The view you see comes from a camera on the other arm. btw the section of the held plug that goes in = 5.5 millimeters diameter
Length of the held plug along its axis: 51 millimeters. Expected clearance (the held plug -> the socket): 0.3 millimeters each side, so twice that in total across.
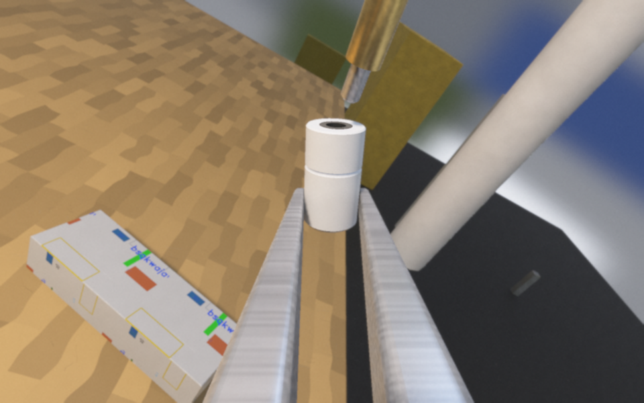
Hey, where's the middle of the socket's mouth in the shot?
(335, 125)

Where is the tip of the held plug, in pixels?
(348, 99)

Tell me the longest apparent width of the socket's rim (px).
20 px

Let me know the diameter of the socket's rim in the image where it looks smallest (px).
5 px

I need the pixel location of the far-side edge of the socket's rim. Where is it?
(336, 122)

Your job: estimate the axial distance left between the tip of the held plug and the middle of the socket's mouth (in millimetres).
8.0 mm

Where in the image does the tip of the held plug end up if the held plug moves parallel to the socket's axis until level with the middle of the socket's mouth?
(346, 127)

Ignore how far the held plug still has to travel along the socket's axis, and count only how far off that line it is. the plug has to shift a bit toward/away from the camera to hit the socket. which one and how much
away, 2.0 mm

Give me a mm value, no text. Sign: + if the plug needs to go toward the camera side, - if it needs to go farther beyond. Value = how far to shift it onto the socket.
-2.0

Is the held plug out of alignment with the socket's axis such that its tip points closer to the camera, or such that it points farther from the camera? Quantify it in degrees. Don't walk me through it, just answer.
Farther, 16°

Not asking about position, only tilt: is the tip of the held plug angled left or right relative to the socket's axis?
Left
